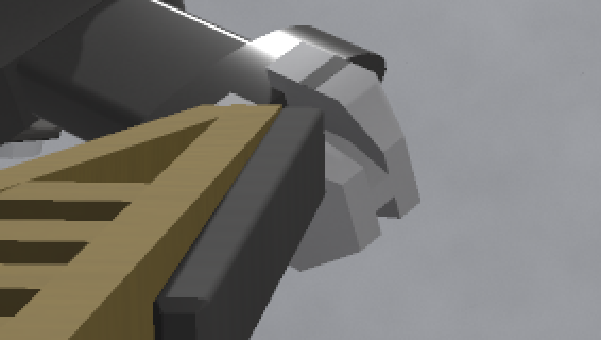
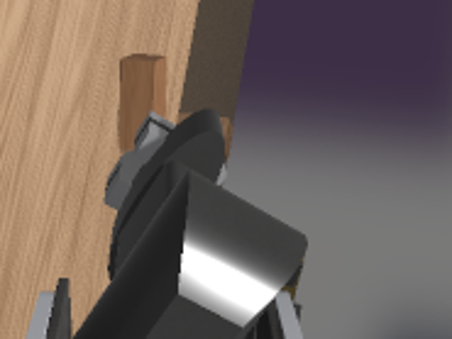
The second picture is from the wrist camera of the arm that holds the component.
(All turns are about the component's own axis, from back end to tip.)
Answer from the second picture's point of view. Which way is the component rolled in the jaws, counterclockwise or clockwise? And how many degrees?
31 degrees clockwise
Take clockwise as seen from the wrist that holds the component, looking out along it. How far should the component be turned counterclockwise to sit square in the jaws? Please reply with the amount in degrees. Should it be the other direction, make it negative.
31
